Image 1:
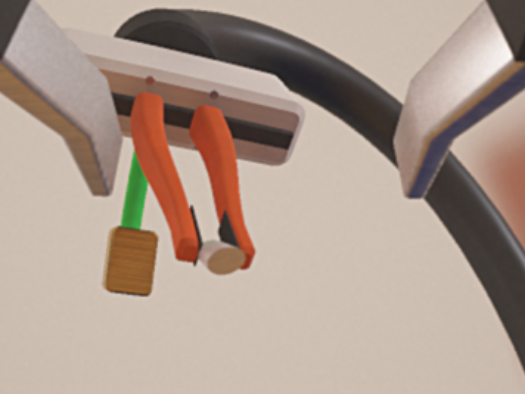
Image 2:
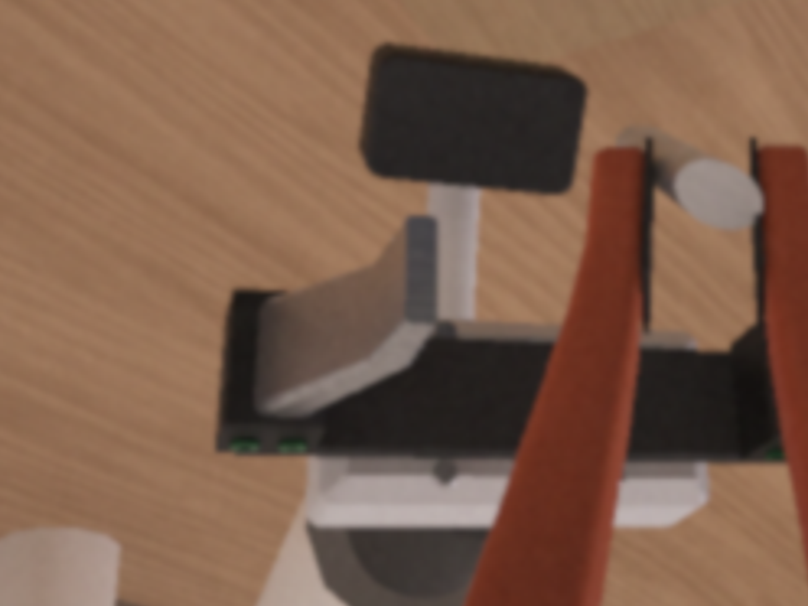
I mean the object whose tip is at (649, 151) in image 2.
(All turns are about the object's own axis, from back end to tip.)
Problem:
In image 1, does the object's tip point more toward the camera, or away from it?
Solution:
toward
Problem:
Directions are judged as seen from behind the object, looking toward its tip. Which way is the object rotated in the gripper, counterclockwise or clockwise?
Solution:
clockwise
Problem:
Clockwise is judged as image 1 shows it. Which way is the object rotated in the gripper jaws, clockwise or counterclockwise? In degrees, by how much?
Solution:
counterclockwise, 27.2 degrees
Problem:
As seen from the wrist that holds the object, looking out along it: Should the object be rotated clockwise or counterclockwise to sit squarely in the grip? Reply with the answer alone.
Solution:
counterclockwise
